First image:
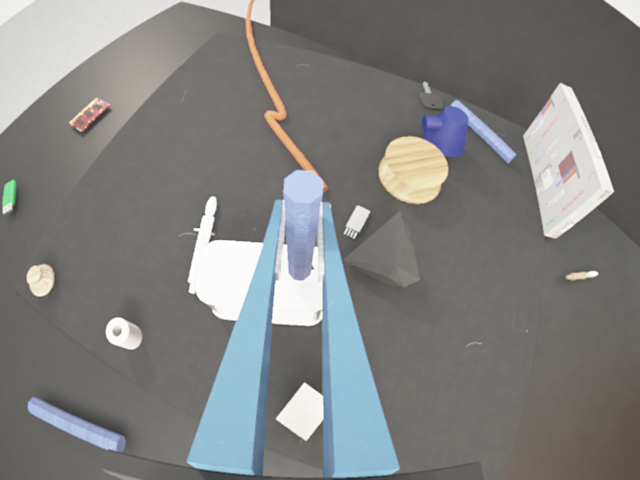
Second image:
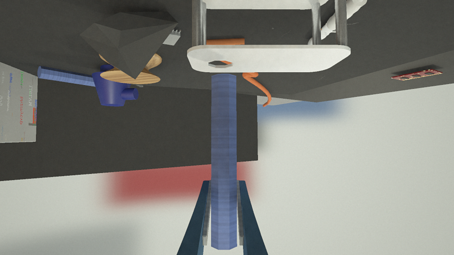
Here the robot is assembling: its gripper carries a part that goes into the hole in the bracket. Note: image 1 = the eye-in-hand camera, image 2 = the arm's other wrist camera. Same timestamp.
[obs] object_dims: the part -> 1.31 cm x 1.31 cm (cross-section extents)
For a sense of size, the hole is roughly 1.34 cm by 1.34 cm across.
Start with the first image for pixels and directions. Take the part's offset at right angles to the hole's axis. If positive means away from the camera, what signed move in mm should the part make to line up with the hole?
+2.6 mm
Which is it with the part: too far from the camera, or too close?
Too close to the camera, 2.6 mm.
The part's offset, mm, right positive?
-2.1 mm
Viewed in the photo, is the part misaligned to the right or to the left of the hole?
Left
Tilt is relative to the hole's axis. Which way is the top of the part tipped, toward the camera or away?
toward
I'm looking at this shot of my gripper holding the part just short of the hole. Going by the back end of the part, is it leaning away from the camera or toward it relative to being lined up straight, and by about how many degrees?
Toward the camera, 2°
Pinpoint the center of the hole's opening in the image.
(303, 270)
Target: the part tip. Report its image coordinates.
(299, 269)
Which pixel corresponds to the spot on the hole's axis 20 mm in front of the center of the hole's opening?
(303, 257)
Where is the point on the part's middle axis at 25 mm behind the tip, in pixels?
(300, 253)
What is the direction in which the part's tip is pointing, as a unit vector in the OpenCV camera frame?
[-0.07, 0.41, 0.91]
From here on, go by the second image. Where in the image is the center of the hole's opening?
(220, 64)
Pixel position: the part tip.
(223, 77)
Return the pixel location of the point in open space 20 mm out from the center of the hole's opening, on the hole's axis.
(220, 100)
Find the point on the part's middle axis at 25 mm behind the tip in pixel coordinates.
(223, 123)
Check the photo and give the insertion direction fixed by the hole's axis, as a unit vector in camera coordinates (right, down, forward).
[-0.01, -1.00, 0.05]
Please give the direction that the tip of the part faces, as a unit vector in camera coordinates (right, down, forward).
[0.00, -1.00, 0.08]
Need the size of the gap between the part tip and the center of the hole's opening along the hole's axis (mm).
7.7
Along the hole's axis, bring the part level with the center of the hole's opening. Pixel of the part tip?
(223, 63)
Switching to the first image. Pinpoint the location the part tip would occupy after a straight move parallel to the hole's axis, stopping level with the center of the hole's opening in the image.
(299, 274)
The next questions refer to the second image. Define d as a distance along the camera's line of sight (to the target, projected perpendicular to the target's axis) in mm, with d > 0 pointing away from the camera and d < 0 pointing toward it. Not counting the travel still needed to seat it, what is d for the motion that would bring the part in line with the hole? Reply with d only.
2.7
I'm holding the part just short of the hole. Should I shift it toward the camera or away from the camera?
I should shift it away from the camera.
